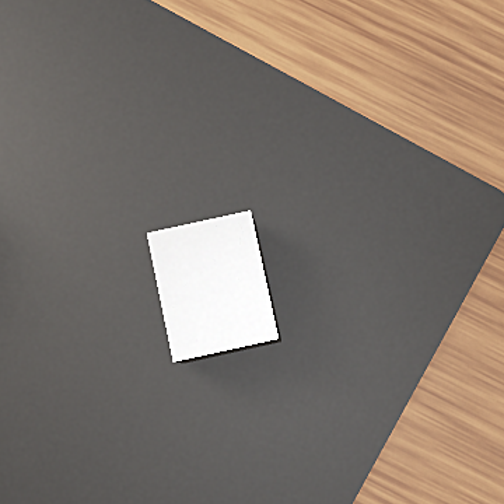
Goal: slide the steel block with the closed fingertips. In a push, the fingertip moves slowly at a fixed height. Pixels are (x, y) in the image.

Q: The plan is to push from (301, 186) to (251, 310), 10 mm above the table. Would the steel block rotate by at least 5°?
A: Yes
